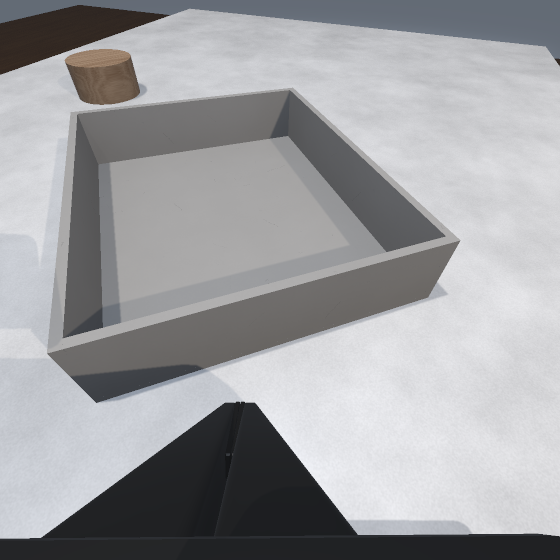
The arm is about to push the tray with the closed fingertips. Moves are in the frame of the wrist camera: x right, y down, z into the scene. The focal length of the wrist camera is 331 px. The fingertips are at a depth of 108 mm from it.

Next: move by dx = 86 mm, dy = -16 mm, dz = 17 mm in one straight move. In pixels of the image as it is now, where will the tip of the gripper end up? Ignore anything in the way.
(475, 352)

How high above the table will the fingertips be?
16 mm

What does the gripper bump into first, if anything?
Nothing

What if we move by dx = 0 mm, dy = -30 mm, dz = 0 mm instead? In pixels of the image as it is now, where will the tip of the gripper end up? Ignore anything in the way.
(240, 320)

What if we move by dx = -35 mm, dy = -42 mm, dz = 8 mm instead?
(140, 281)
